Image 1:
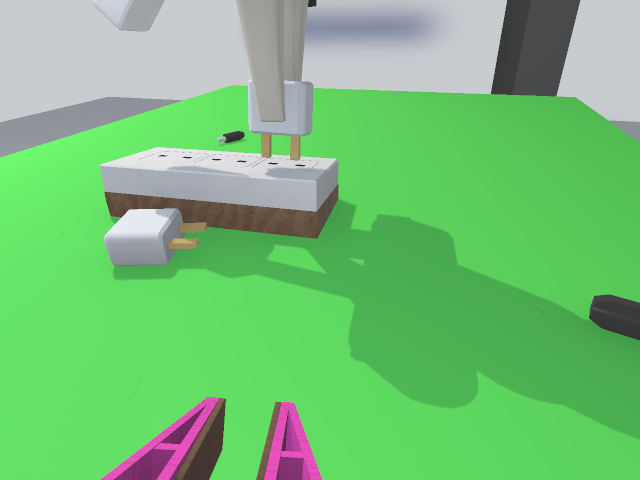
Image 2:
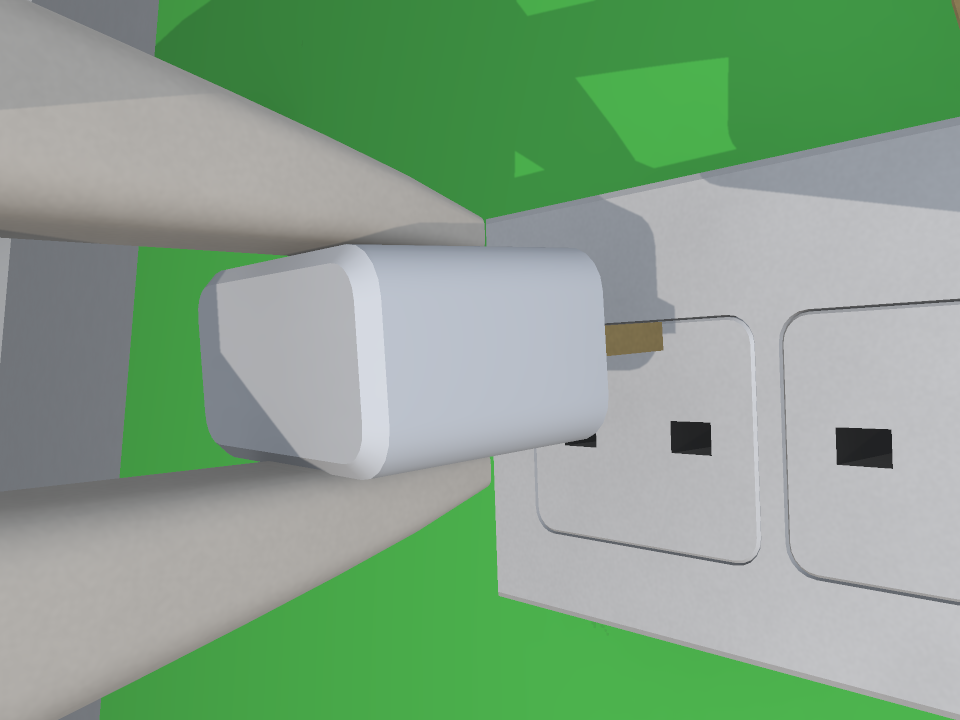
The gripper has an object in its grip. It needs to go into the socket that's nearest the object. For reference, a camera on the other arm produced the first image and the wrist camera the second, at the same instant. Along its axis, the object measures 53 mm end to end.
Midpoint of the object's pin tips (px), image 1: (280, 158)
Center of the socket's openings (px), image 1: (286, 164)
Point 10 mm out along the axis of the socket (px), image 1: (286, 151)
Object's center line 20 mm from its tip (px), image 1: (280, 130)
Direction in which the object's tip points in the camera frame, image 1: [-0.04, 0.94, 0.35]
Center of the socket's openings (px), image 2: (631, 434)
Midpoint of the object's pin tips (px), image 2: (590, 338)
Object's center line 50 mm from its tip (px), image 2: (292, 362)
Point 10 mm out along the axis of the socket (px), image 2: (589, 440)
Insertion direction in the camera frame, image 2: [0.76, -0.03, 0.65]
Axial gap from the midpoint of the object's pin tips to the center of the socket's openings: 7.9 mm
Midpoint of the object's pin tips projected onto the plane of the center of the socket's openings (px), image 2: (623, 338)
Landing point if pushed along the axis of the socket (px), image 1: (281, 169)
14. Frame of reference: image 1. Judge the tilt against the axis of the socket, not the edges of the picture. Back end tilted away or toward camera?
away
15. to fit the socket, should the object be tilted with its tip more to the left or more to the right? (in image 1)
right
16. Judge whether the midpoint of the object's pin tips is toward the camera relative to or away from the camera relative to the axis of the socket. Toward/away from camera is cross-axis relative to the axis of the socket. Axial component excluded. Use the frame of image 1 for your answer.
Toward
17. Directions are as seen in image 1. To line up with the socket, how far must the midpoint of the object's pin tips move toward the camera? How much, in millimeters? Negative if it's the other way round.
-14.7
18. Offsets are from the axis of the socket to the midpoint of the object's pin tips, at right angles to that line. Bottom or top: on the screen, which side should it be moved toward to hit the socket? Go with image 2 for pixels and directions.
bottom
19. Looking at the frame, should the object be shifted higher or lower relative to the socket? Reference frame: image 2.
Lower
